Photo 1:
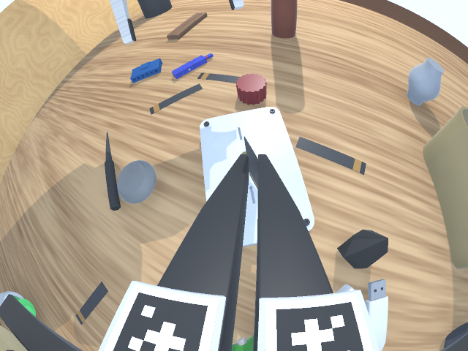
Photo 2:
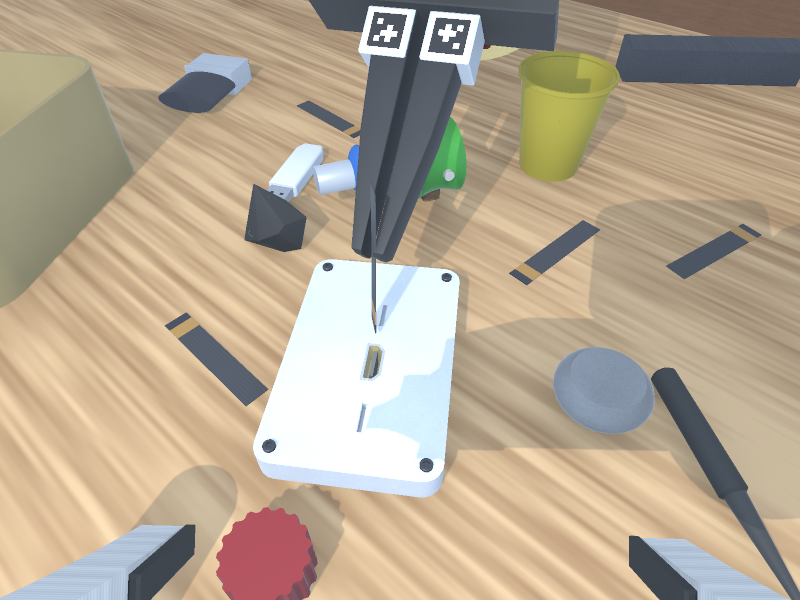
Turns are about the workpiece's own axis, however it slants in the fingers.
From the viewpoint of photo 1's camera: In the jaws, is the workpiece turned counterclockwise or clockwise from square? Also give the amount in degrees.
counterclockwise, 29 degrees

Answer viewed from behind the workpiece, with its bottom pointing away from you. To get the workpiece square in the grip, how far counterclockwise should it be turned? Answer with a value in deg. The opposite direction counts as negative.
-29

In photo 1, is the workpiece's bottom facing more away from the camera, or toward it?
away

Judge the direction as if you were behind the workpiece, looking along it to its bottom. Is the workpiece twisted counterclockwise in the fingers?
yes
